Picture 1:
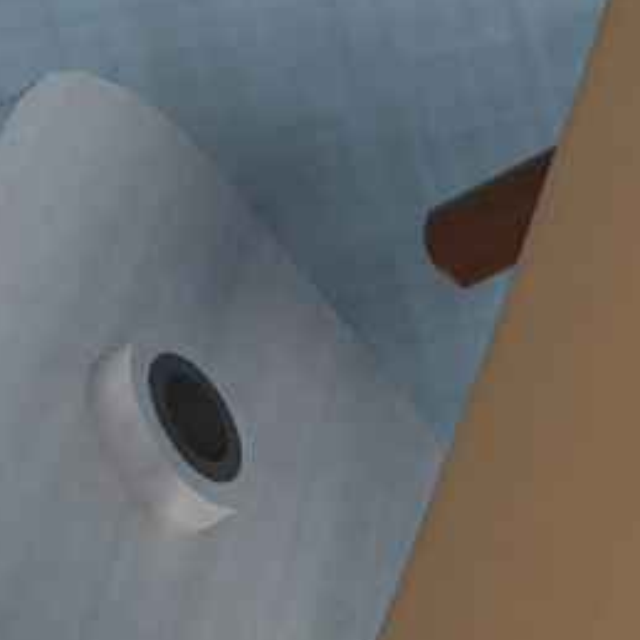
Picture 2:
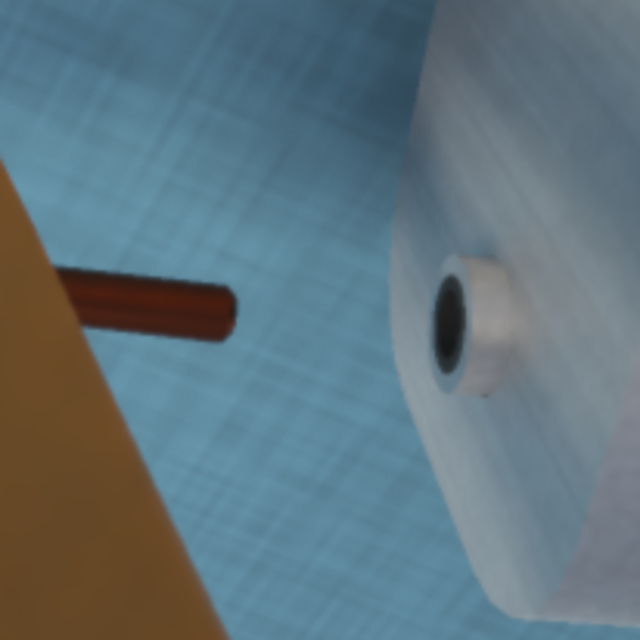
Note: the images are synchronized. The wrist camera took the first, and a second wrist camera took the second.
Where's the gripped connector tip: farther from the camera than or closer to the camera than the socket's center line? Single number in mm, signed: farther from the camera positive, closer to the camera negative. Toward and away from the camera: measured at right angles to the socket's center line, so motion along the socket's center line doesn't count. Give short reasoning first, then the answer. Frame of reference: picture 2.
Picture 2: tip at [232, 315], socket at [449, 324]
Picture 1: tip at [439, 254], socket at [195, 417]
Let g be the gap along the axis, d the offset away from picture 2's camera, and s the offset downward in picture 2
s ≈ 0.2 mm
In picture 2 it looks 13.5 mm out along the axis: 0.96 g + 0.29 d = 13.5
In picture 1 it looks -0.7 mm across the axis (down is positive): -0.79 d - 0.61 s = -0.7
Solving: g = 13.8 mm, d = 0.7 mm
=> 0.7
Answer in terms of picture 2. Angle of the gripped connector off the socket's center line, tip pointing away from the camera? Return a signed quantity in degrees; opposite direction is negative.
2
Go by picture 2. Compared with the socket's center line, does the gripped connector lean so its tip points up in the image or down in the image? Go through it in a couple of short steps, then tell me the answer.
Tip at [232, 315]
10 mm back along its center line: [83, 298]
If it were straight, that would be at [81, 306]
The difference has a component of 8.7 px up in the image
At about 14.87 px/mm, that's 8.7 / 14.87 = 0.6 mm
Its back end leans asin(0.6 / 10) = 3° that way, so its tip points down in the image
=> Down
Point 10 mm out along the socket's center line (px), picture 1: [373, 311]
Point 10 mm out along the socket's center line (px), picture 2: [294, 315]
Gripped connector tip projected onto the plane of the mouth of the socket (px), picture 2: [445, 327]
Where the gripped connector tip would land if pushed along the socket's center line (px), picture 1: [190, 403]
